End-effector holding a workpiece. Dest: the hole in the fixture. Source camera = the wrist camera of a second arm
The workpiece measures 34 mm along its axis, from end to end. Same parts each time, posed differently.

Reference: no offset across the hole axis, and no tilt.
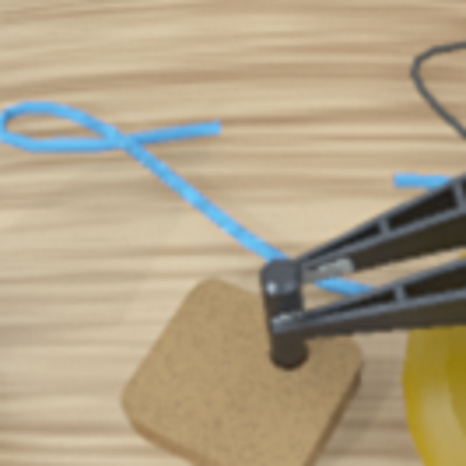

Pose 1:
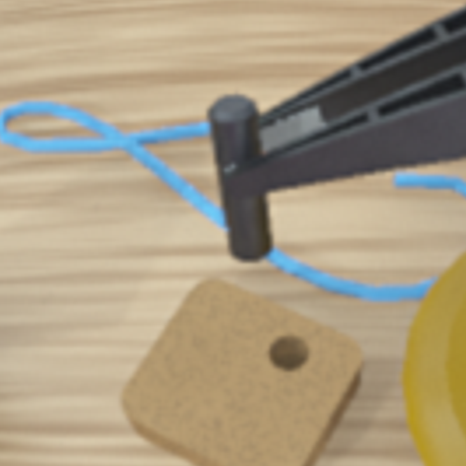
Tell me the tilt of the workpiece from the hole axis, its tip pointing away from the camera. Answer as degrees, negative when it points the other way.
-16

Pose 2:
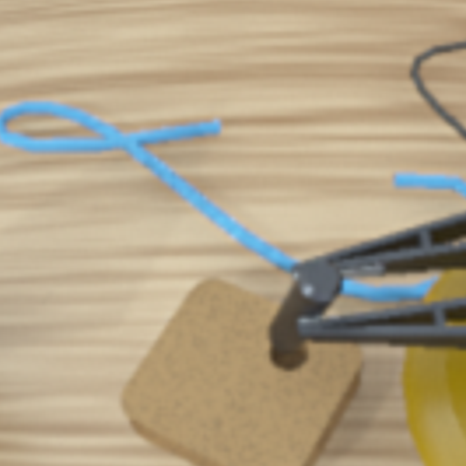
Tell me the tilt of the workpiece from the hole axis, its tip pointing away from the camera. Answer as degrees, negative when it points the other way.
11

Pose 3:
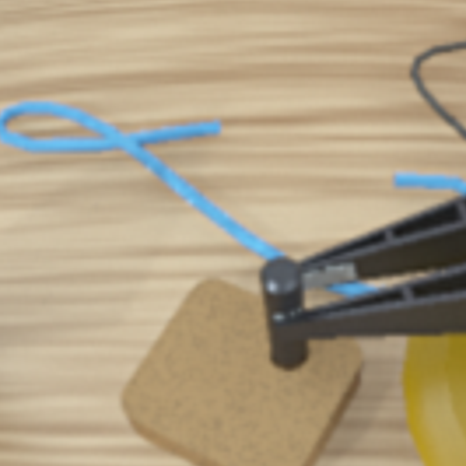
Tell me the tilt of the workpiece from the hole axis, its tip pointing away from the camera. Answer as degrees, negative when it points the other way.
0
